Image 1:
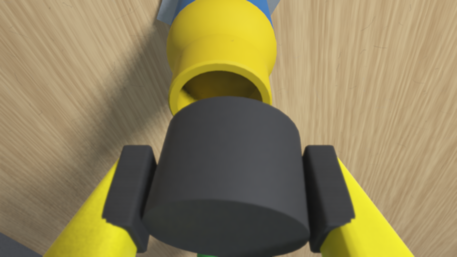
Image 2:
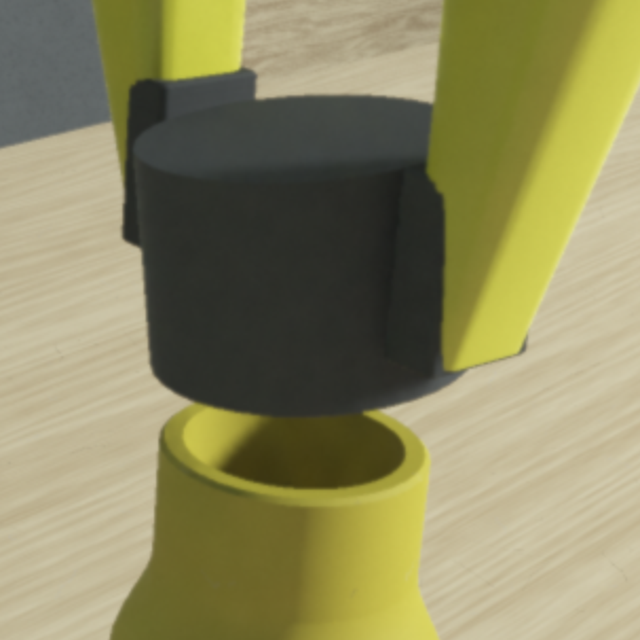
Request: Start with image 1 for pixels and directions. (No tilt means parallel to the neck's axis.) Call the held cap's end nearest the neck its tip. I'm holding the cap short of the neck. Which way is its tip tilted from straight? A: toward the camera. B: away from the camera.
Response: A
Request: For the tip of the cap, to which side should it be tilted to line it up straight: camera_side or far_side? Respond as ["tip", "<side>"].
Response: ["tip", "far_side"]
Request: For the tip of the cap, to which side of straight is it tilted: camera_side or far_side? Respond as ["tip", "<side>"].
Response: ["tip", "camera_side"]
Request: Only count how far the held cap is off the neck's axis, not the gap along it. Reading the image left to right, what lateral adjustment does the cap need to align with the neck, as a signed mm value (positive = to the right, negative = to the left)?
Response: -4.5 mm
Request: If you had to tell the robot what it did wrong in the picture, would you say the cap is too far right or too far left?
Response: I'd say it's too far right.
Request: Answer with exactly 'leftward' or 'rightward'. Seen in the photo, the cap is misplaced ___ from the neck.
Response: rightward
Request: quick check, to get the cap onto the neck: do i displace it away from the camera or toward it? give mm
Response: toward the camera, 2.6 mm
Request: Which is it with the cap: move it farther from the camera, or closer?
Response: Move it closer to the camera, 2.6 mm.
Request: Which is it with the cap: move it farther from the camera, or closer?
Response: Move it closer to the camera, 2.6 mm.
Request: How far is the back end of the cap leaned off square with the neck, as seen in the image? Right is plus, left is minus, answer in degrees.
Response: -5°
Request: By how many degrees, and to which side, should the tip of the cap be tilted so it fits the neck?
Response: 5° to the left
